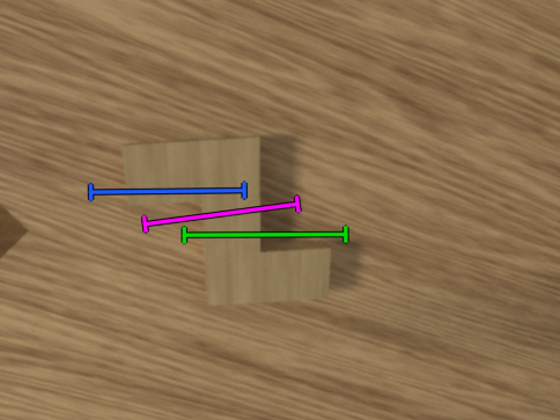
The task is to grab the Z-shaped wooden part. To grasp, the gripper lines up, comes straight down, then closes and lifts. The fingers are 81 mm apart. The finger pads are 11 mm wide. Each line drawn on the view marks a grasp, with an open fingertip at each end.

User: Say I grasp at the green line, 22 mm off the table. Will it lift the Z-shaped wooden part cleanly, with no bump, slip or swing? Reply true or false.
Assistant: false
